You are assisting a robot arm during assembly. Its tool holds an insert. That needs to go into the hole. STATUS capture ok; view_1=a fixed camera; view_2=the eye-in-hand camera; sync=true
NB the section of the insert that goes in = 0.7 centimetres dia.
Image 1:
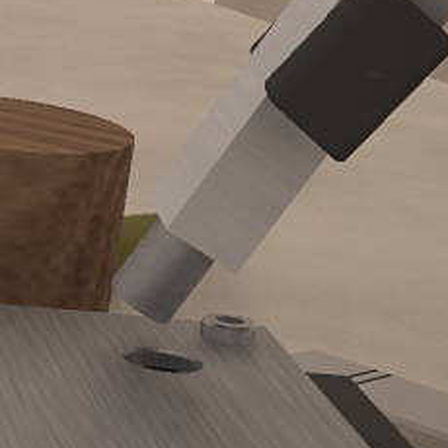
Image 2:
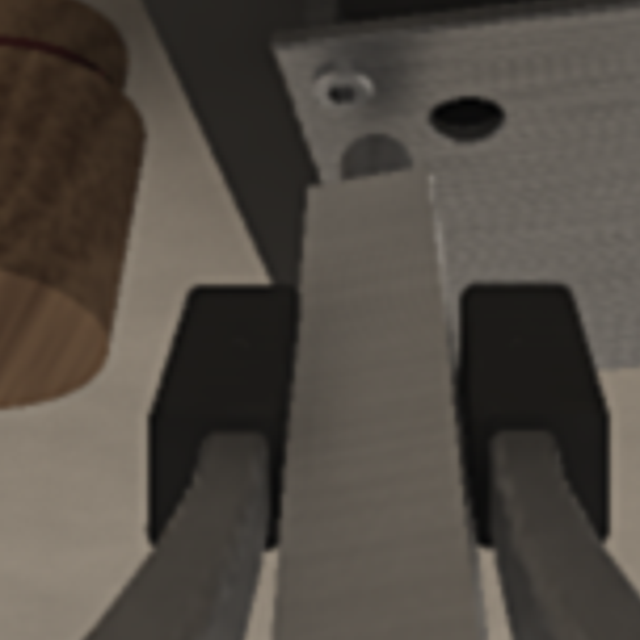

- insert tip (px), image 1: [138, 303]
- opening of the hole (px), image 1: [162, 360]
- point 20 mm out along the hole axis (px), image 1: [195, 155]
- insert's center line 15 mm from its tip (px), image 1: [230, 180]
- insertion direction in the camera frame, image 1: [-0.11, 0.94, 0.31]
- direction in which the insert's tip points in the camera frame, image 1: [-0.55, 0.77, 0.32]
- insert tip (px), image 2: [375, 165]
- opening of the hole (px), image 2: [466, 120]
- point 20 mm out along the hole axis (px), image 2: [482, 338]
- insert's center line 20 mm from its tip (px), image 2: [378, 307]
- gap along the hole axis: 0.30 cm
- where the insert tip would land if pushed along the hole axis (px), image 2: [375, 137]
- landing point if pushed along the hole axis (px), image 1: [133, 332]
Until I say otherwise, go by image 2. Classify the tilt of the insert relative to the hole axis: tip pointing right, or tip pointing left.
left
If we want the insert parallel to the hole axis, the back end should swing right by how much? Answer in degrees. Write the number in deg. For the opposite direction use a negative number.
-2
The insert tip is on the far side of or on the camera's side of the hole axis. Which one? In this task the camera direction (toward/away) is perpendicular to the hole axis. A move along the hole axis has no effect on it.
far side
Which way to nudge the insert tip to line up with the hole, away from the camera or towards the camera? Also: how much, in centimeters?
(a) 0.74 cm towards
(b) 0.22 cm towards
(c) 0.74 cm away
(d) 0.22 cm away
b
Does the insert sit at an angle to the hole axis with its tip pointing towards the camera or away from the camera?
away
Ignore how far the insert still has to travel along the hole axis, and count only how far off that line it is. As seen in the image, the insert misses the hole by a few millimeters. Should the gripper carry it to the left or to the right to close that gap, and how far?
To the right, 8.8 mm
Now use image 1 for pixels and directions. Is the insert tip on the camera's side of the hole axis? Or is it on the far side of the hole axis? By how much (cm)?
0.85 cm to the far side
